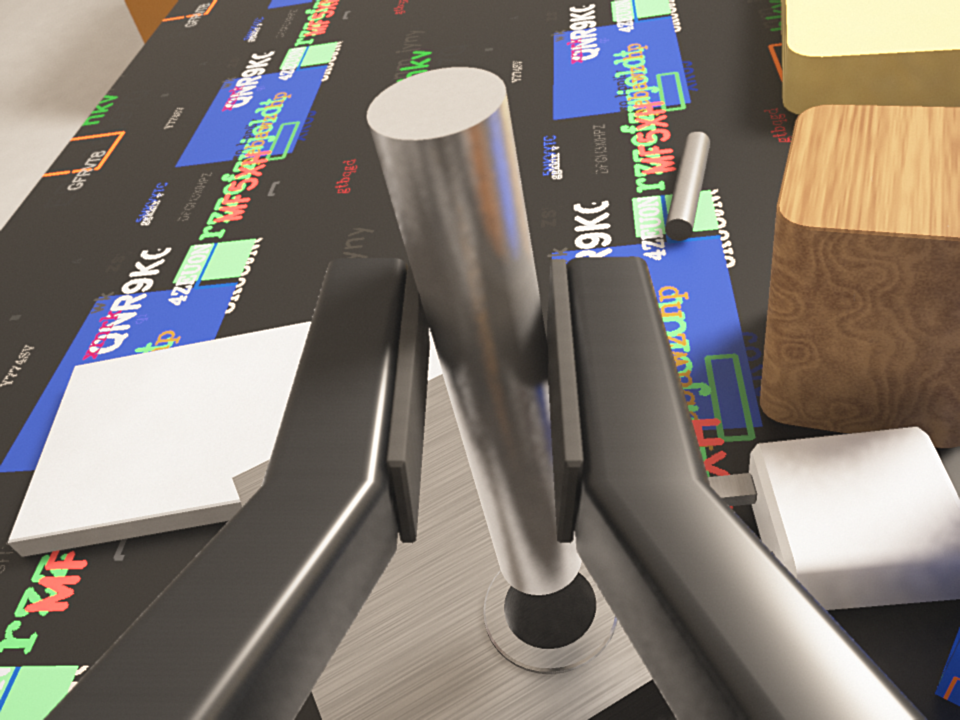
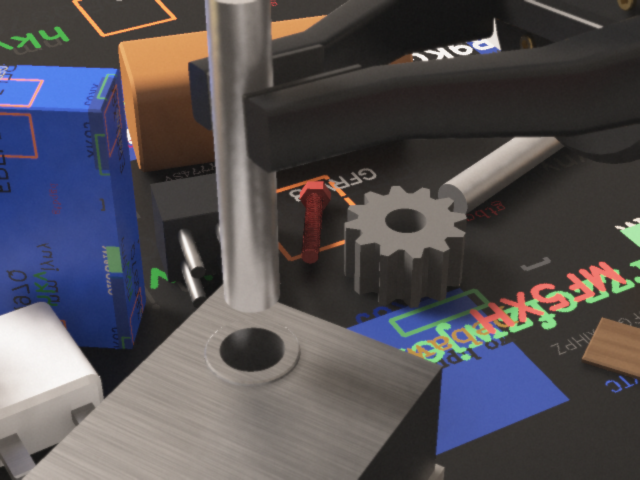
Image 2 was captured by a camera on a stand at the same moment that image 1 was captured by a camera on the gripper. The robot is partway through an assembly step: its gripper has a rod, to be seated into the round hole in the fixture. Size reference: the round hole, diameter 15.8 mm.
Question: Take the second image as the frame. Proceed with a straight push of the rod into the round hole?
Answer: Yes. It's lined up and straight, so guide it straight in.
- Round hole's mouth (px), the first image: [549, 604]
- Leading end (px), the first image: [540, 557]
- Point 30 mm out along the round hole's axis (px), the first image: [525, 501]
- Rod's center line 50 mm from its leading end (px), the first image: [486, 321]
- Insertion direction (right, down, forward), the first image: [0.17, 0.70, 0.69]
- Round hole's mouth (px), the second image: [252, 349]
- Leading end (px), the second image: [252, 294]
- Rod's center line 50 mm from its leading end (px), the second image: [243, 109]
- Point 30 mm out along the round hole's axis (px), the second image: [247, 250]
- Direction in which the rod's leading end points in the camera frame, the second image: [0.01, 0.80, 0.60]
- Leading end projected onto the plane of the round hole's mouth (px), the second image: [254, 347]
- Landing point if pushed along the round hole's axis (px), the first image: [552, 609]
